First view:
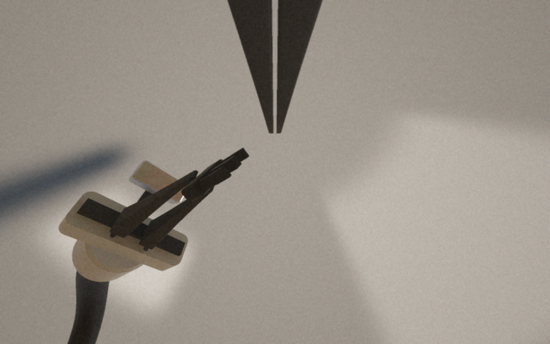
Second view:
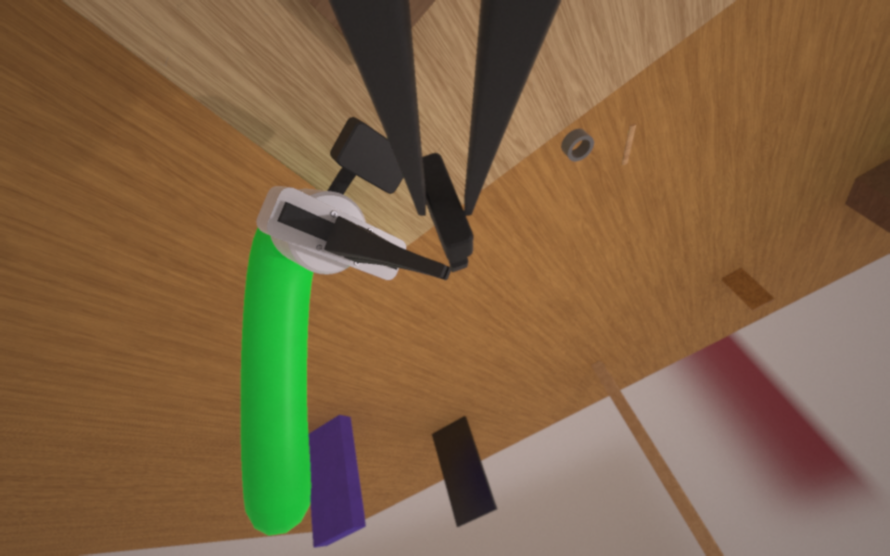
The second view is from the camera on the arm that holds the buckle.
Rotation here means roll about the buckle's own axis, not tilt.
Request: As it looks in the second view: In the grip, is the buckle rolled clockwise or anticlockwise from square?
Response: Anticlockwise
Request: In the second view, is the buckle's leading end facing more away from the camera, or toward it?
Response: Away
